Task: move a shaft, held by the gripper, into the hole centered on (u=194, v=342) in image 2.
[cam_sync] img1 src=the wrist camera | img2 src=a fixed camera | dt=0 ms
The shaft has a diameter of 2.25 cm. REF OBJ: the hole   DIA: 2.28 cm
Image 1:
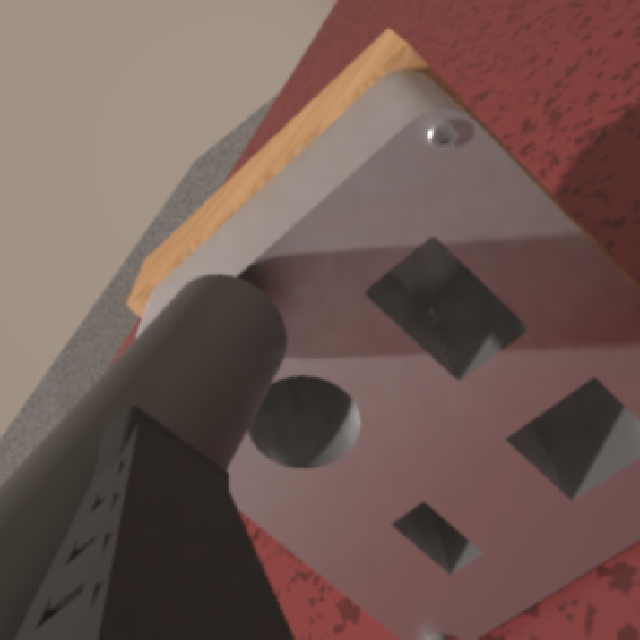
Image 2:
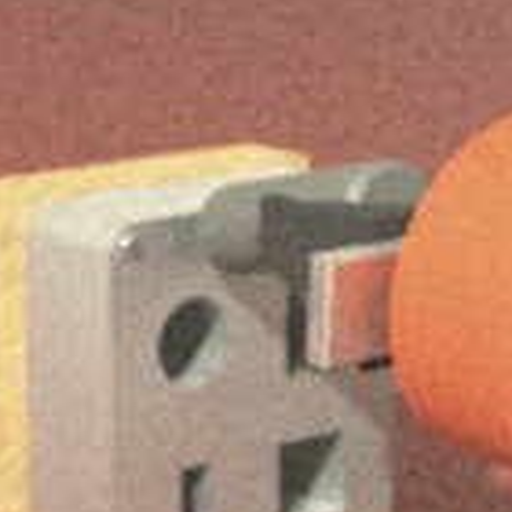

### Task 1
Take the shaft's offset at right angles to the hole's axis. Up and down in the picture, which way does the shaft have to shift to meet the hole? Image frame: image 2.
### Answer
Down

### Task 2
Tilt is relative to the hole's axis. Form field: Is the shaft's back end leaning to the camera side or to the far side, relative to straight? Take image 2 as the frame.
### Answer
The back end leans 15° to the camera side.

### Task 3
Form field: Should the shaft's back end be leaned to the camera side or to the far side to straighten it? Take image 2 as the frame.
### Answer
The back end should be leaned 15° to the far side.

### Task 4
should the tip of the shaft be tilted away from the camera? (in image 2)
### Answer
no

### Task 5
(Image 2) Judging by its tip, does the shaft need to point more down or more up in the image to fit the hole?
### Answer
up

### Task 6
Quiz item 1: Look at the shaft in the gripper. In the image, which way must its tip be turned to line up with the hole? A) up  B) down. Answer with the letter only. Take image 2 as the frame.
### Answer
A
